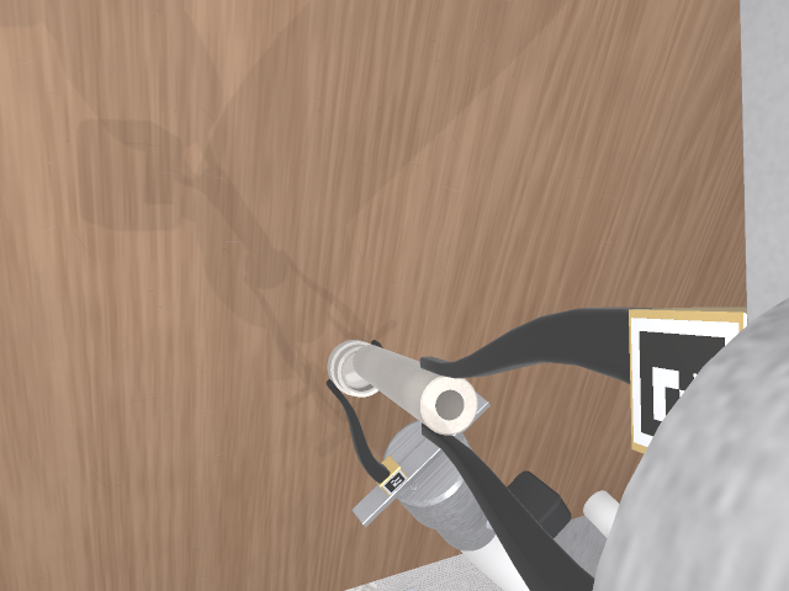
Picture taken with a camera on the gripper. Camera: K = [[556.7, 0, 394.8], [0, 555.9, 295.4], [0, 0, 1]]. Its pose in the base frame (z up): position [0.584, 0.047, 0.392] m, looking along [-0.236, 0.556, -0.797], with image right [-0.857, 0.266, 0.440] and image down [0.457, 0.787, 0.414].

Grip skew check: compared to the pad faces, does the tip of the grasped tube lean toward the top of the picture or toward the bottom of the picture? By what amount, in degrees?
Down, 1°
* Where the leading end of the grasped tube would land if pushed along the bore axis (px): [363, 358]
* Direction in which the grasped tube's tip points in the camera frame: [-0.23, 0.02, 0.97]

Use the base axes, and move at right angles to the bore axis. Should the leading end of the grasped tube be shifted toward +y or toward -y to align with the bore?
+y
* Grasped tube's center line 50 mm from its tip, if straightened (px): [398, 376]
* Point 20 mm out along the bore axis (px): [371, 377]
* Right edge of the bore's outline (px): [382, 370]

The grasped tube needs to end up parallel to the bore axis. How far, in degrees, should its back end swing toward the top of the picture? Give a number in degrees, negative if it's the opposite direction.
-1
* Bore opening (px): [362, 371]

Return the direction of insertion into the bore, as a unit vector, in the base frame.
[0.00, 0.47, -0.88]
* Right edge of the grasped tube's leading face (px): [386, 361]

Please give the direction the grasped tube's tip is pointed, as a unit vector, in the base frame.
[-0.03, 0.49, -0.87]
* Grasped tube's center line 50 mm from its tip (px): [394, 375]
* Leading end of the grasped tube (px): [369, 362]

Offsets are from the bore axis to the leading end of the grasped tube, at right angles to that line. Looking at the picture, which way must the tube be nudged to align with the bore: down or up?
Down

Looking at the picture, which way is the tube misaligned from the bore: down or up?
Up
